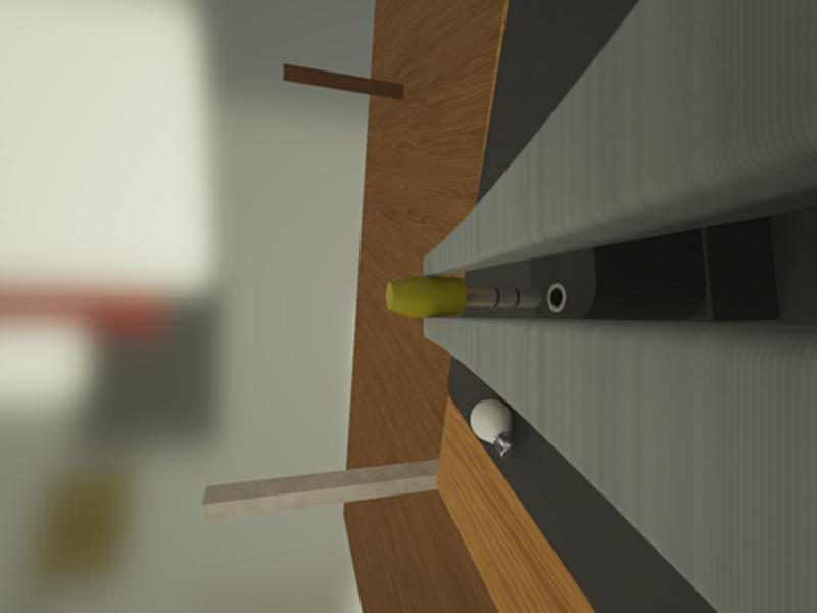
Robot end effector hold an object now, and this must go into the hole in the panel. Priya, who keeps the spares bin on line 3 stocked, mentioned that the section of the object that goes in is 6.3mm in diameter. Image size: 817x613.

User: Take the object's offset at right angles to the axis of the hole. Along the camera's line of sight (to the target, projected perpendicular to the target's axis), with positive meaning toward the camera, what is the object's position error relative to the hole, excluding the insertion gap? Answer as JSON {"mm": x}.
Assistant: {"mm": -2.8}
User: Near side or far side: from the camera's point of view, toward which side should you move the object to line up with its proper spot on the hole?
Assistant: Near side
